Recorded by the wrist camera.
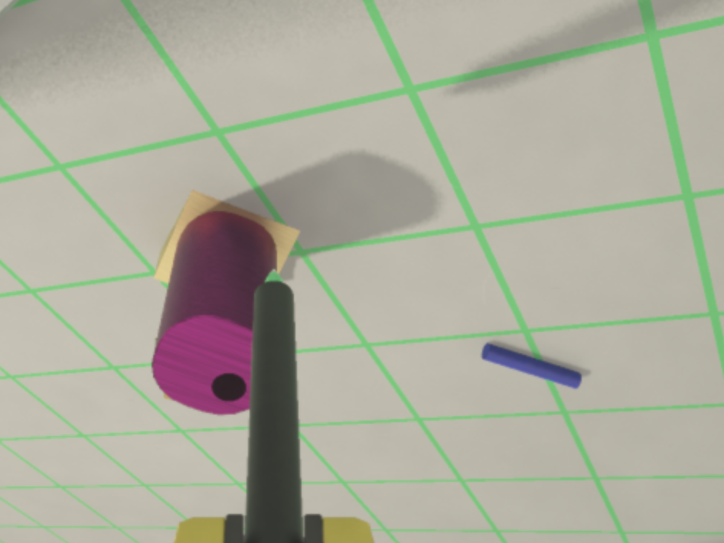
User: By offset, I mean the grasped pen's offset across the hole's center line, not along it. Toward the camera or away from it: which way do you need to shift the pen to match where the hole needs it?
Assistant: Away
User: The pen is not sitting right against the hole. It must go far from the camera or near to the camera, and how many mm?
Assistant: Far from the camera, by 40 mm.
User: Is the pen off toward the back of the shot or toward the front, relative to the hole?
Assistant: Toward the front
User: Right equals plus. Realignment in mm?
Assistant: -9 mm
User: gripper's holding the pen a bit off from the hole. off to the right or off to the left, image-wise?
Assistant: to the right
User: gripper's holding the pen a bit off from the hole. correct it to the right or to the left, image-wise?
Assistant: to the left
